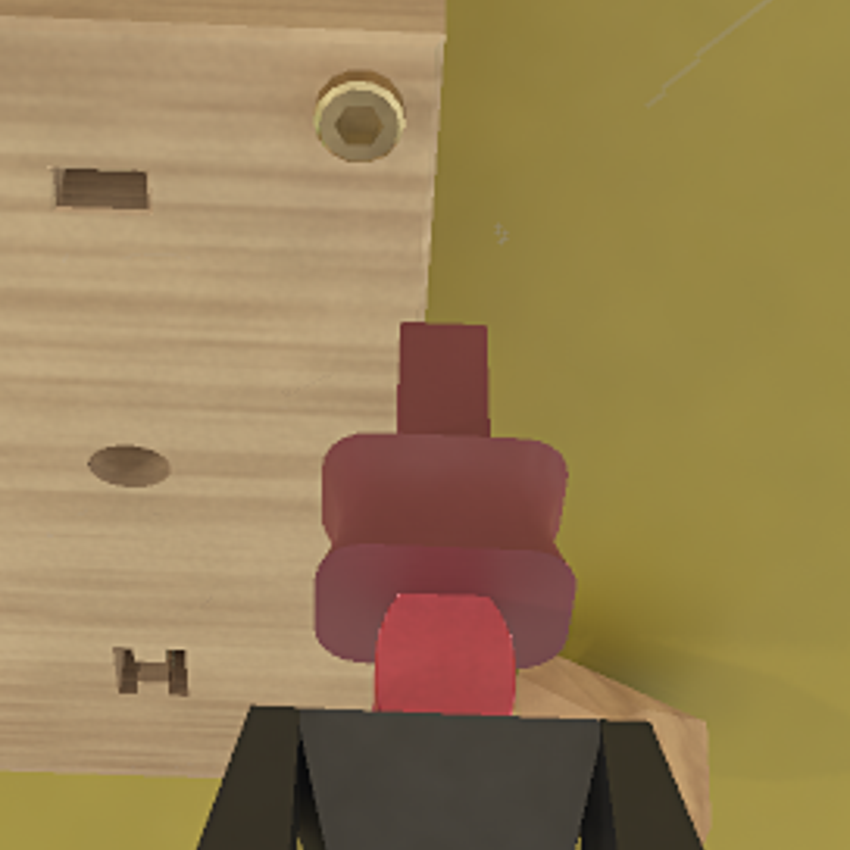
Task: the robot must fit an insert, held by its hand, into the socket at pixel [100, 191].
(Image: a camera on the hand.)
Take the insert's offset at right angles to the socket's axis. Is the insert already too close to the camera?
No

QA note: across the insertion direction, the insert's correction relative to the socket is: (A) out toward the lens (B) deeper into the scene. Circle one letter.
A

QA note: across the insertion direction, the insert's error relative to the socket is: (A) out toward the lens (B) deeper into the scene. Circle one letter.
B

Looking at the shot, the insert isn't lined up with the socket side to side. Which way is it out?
Right

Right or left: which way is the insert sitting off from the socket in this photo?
right
